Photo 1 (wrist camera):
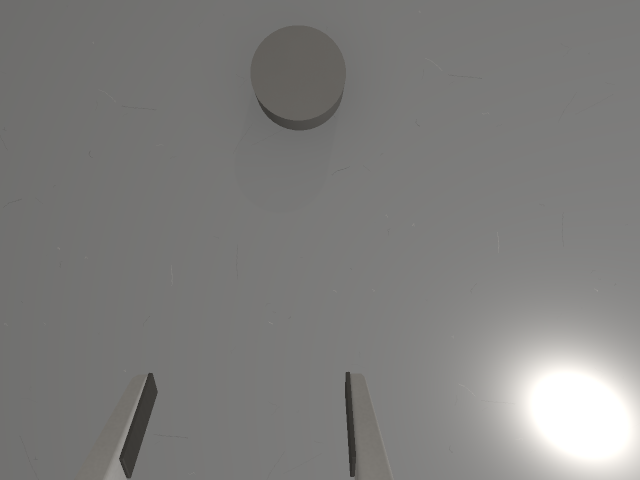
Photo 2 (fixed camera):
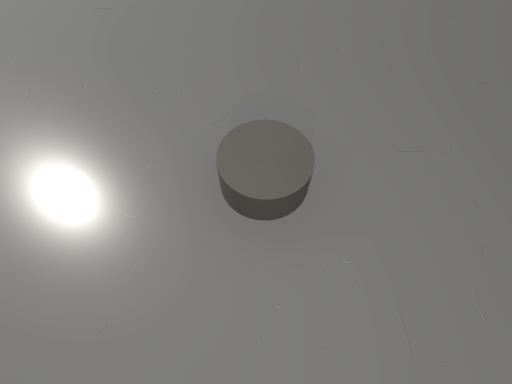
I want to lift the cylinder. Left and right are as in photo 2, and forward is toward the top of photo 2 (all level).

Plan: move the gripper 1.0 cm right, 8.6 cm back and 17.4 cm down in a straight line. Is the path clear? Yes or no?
No
